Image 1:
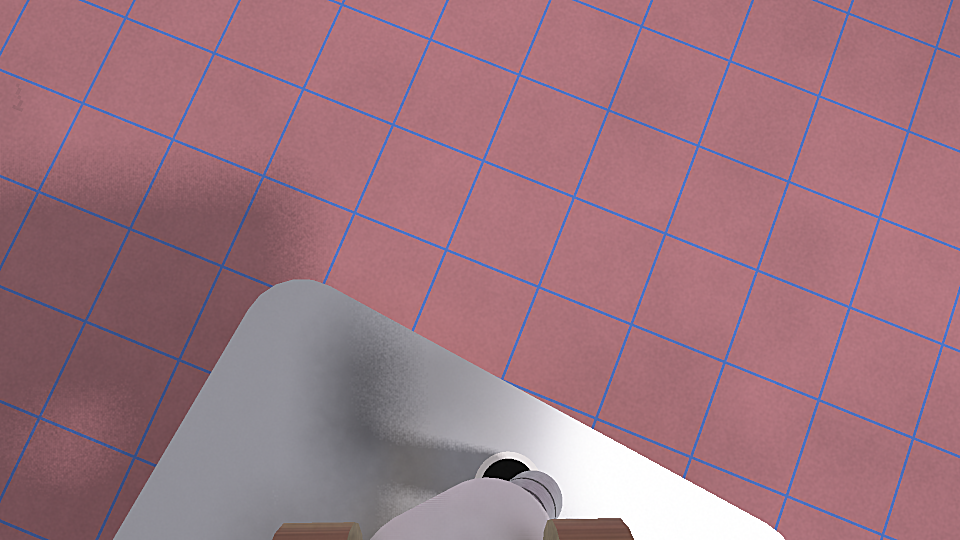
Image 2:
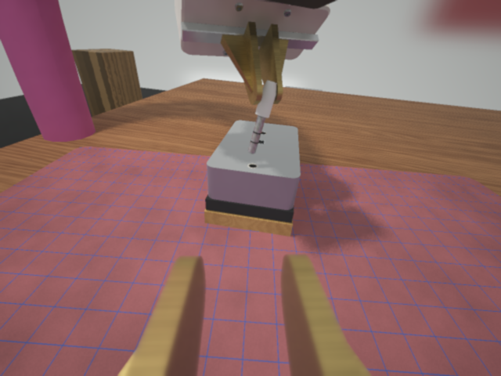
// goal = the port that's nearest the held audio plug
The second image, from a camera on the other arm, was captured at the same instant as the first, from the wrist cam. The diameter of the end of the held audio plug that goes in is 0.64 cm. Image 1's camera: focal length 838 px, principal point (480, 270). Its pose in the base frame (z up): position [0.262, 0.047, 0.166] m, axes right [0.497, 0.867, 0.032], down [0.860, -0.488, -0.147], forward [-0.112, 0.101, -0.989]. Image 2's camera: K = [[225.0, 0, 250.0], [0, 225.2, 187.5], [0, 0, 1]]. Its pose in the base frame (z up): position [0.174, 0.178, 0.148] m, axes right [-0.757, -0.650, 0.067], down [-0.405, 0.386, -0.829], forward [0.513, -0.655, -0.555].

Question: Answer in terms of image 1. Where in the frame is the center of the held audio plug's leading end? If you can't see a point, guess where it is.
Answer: (534, 499)
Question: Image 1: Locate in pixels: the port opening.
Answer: (508, 486)
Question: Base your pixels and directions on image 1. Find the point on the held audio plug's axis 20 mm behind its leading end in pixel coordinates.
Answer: (507, 528)
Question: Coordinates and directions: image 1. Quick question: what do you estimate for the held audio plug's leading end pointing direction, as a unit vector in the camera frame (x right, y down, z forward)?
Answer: [0.18, 0.14, 0.97]
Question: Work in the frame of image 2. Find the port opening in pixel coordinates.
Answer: (252, 165)
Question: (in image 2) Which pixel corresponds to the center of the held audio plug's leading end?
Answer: (251, 152)
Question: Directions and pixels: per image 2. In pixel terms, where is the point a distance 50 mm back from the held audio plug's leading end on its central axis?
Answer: (270, 86)
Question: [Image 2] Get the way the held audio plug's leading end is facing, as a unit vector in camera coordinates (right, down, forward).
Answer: [-0.26, 0.84, 0.48]
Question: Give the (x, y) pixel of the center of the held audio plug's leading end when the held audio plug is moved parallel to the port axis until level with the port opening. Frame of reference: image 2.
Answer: (250, 166)
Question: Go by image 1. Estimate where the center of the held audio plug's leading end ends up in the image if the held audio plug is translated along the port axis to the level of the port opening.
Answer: (524, 487)
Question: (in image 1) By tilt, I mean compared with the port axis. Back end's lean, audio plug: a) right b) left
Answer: b
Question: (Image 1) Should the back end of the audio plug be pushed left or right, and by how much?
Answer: Right, 12.1°
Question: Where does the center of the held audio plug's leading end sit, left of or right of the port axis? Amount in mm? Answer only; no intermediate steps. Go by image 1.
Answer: Right, 2.1 mm
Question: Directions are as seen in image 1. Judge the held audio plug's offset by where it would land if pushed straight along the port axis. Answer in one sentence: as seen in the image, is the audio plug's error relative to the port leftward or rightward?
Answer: Its error is rightward.
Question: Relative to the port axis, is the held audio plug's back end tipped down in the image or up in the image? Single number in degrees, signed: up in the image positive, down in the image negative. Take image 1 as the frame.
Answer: -0.2
